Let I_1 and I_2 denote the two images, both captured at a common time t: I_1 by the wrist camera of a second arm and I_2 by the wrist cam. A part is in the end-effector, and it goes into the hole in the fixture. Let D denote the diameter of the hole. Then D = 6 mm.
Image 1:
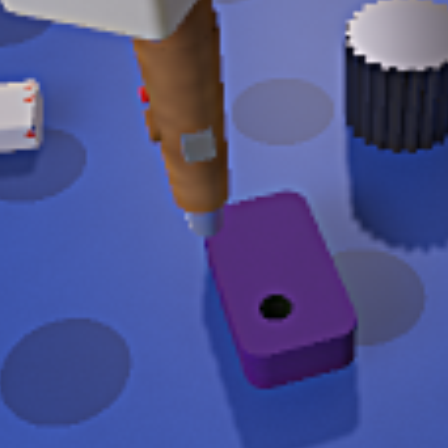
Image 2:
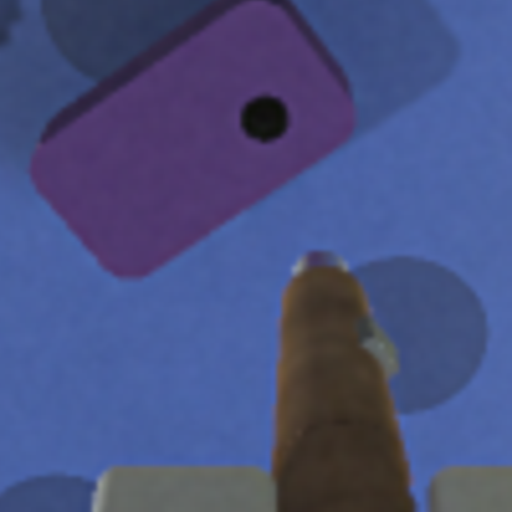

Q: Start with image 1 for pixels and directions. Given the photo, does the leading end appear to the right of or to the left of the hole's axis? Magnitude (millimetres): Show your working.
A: Leading end at (207, 225), hole at (276, 307)
Gap along the axis ≈ 24.7 mm
Pushed straight in, it lands at (223, 320)
Its miss has a component of 54.1 px left
Scale that way ≈ 5.6 px/mm
Offset = 54.1 / 5.6 = 9.7 mm
Answer: left, 9.7 mm
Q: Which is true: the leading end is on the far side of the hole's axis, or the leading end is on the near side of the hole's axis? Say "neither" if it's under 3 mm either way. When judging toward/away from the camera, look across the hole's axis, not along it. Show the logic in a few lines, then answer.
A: Image 1: leading end at (207, 225), hole at (276, 307)
Image 2: leading end at (320, 271), hole at (265, 118)
Let g be the gap along the axis, d the offset away from image 1's camera, and s the offset to the right in image 1
s ≈ -9.7 mm
In image 1 it looks 13.7 mm out along the axis: 0.62 g + 0.79 d + 0.04 s = 13.7
In image 2 it looks 5.5 mm across the axis (right is positive): -0.9 d - 0.43 s = 5.5
Solving: g = 24.6 mm, d = -1.5 mm
Answer: neither
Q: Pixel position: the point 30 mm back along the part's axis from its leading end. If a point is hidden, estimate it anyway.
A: (180, 64)
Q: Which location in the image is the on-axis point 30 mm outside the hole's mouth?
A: (265, 186)
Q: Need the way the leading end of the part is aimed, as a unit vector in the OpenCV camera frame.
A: [0.02, 0.61, 0.79]
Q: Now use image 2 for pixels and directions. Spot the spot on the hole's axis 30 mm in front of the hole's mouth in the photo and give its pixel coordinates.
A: (267, 223)
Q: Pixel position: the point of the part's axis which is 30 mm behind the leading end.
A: (336, 435)
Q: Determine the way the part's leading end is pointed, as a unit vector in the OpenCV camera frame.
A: [0.00, -0.33, 0.94]
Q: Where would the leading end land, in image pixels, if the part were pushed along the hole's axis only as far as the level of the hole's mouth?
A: (311, 180)
